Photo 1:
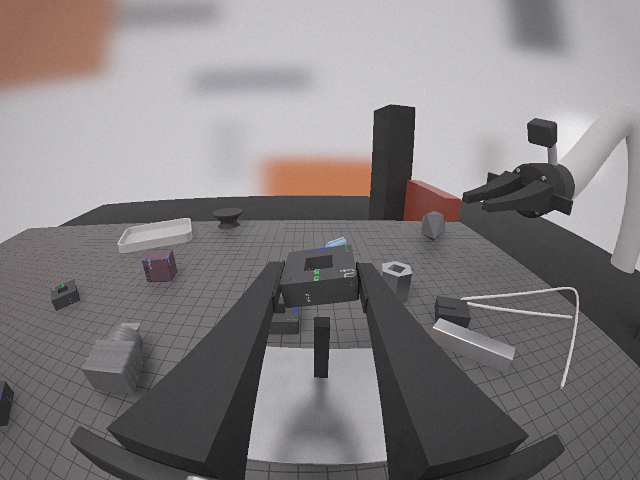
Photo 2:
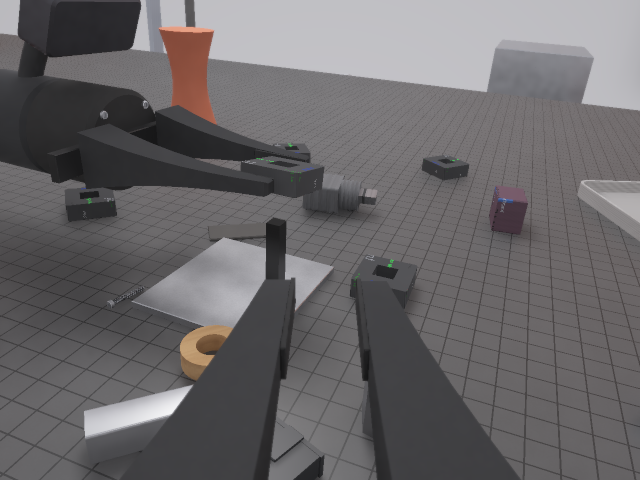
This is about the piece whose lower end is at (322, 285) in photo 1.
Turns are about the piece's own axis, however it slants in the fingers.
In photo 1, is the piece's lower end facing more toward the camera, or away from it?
away
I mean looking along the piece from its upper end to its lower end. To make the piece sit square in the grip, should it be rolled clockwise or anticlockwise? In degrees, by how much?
anticlockwise, 1 deg
